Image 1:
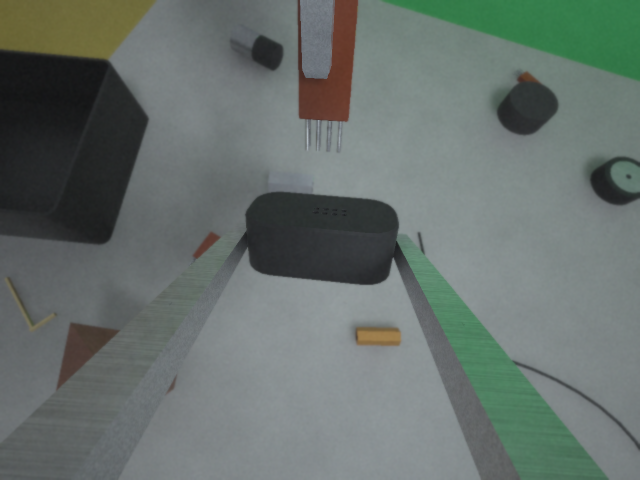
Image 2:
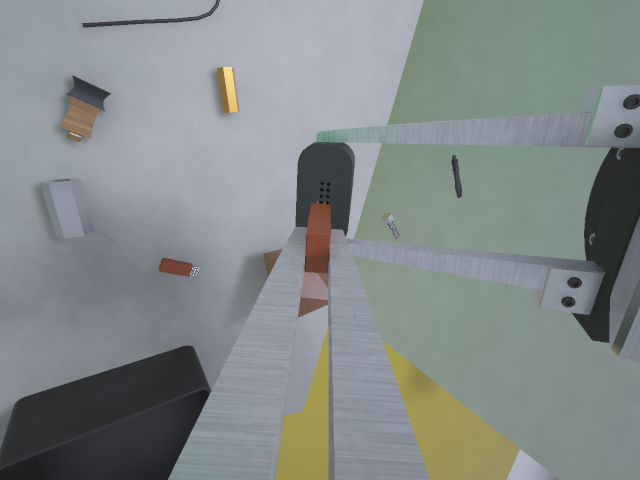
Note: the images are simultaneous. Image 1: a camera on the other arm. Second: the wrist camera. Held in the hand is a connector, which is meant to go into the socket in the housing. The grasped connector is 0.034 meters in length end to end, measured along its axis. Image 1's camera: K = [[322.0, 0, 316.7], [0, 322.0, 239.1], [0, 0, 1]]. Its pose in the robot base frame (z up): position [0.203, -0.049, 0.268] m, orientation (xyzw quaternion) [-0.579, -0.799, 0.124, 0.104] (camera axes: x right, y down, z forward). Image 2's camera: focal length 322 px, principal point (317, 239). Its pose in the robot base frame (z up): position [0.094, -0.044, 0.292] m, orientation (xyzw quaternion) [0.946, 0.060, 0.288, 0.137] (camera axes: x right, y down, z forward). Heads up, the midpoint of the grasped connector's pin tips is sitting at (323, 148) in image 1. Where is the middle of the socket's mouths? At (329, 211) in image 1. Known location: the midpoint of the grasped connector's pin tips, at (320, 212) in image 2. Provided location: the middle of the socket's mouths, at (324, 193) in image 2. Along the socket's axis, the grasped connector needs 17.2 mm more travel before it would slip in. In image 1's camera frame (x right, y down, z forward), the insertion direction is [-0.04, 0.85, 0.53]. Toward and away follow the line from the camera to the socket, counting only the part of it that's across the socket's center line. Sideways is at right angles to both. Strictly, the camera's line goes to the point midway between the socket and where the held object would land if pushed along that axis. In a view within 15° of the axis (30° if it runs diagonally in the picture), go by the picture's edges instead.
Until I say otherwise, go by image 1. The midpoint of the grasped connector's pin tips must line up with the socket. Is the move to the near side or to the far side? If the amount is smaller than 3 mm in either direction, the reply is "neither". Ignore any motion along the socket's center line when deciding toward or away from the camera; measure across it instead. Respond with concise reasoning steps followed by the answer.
Image 1: leading end at (323, 148), socket at (329, 211)
Image 2: leading end at (320, 212), socket at (324, 193)
Let g be the gap along the axis, d the offset away from image 1's camera, and s the offset to the right in image 1
s ≈ -2.6 mm
In image 1 it looks 15.2 mm out along the axis: 0.89 g + 0.45 d + 0.01 s = 15.2
In image 2 it looks 1.4 mm across the axis (right is positive): -0.91 d - 0.41 s = 1.4
Solving: g = 17.3 mm, d = -0.4 mm
So: neither
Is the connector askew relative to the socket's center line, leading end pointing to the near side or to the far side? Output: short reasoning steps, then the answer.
Leading end at (323, 148)
10 mm back along its center line: (325, 106)
If it were straight, that would be at (325, 105)
The difference has a component of 0.8 px to the near side
At about 0.76 px/mm, that's 0.8 / 0.76 = 1.1 mm
Its back end leans asin(1.1 / 10) = 6° that way, so its leading end points to the far side
So: Far side
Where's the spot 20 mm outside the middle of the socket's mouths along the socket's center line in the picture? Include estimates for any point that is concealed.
(334, 137)
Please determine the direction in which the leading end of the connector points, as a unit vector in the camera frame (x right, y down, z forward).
[-0.02, 0.79, 0.61]
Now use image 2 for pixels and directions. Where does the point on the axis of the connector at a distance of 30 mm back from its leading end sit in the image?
(317, 247)
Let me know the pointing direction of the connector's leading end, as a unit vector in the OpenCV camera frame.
[0.03, -0.38, 0.92]
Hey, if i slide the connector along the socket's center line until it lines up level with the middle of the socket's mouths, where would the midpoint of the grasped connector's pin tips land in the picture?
(325, 200)
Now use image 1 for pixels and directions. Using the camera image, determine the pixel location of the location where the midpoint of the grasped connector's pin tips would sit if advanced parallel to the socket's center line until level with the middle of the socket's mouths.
(320, 211)
